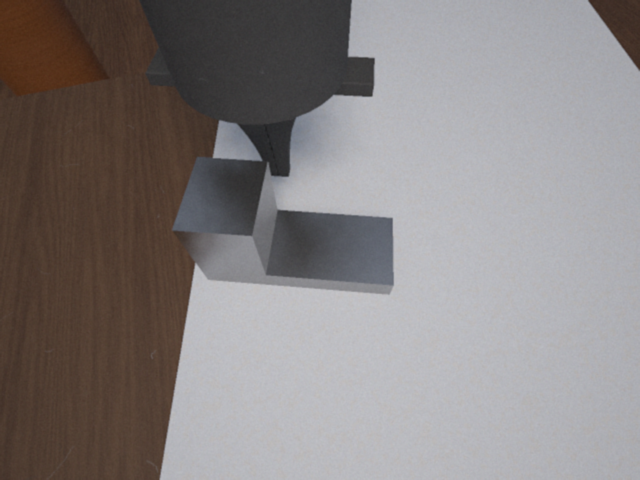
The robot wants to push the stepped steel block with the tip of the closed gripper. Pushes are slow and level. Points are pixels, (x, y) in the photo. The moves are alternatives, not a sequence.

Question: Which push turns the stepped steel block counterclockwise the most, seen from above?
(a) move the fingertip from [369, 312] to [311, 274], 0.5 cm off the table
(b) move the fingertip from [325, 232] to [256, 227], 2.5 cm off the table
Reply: (a)

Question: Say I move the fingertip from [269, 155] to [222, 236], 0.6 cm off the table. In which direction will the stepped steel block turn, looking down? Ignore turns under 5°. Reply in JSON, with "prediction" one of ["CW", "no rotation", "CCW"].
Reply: {"prediction": "CCW"}

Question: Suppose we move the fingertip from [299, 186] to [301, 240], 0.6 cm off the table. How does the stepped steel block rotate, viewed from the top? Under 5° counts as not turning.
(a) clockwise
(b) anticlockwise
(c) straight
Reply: a
